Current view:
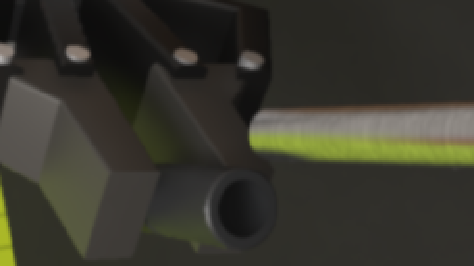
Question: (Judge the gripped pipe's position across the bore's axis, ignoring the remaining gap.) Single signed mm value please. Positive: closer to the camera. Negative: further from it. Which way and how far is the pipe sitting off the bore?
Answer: 1
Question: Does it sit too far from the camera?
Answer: No.
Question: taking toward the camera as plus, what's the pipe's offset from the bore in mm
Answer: +1 mm
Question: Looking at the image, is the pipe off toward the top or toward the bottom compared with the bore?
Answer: It's off toward the top of the image.
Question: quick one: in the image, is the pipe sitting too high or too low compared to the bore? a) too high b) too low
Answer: a
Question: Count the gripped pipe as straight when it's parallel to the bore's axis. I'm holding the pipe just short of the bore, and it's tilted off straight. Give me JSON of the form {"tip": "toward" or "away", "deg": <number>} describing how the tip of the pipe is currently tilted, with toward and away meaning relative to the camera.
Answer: {"tip": "toward", "deg": 2}
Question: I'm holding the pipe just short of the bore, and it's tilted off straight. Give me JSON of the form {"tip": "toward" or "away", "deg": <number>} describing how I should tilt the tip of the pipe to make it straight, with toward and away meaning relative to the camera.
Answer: {"tip": "away", "deg": 2}
